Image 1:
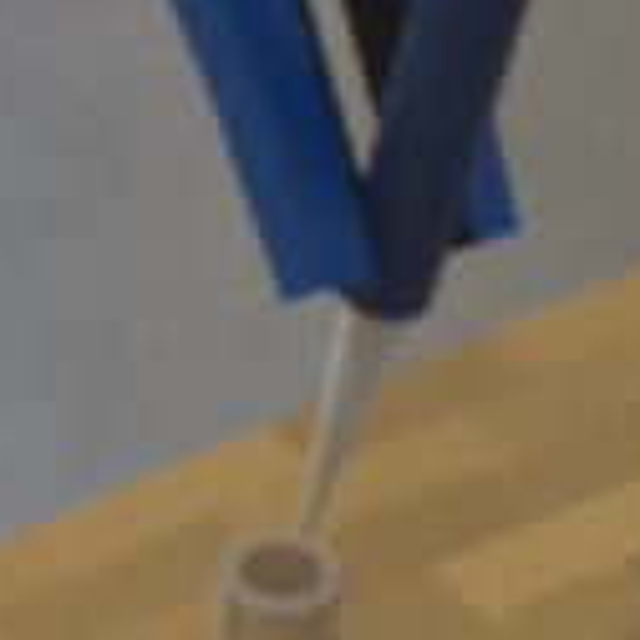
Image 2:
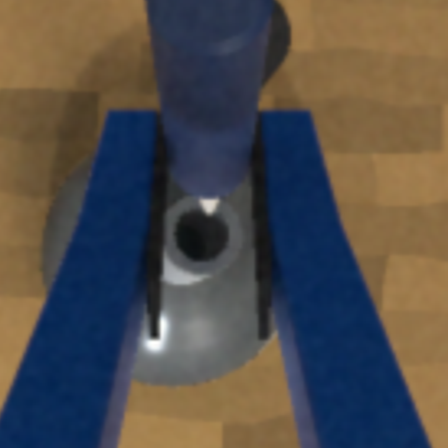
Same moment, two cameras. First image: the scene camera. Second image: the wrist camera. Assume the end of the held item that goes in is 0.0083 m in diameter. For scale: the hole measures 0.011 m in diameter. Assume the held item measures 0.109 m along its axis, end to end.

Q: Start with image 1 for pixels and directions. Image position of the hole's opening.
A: [281, 570]

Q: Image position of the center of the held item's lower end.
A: [303, 536]

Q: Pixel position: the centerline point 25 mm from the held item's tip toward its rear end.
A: [351, 386]

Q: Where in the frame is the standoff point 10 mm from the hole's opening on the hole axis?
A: [288, 511]

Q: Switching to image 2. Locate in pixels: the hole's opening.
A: [201, 233]

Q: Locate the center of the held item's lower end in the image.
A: [209, 209]

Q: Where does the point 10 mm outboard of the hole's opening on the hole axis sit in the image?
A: [208, 229]

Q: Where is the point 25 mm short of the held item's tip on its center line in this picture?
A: [209, 181]

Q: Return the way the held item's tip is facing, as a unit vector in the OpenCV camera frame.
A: [0.00, 0.28, 0.96]

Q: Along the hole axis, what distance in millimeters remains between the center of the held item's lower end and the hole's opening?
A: 9 mm

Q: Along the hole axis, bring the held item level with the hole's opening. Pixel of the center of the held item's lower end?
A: [203, 214]

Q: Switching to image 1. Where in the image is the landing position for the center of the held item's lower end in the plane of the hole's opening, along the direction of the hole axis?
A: [297, 587]

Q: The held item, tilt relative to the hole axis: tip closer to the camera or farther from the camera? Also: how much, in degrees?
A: 1 deg closer

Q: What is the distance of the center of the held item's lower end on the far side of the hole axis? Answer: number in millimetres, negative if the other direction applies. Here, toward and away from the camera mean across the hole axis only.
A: -3

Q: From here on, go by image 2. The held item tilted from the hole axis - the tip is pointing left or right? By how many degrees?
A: 7 deg right

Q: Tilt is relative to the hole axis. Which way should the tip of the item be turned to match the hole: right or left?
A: Left
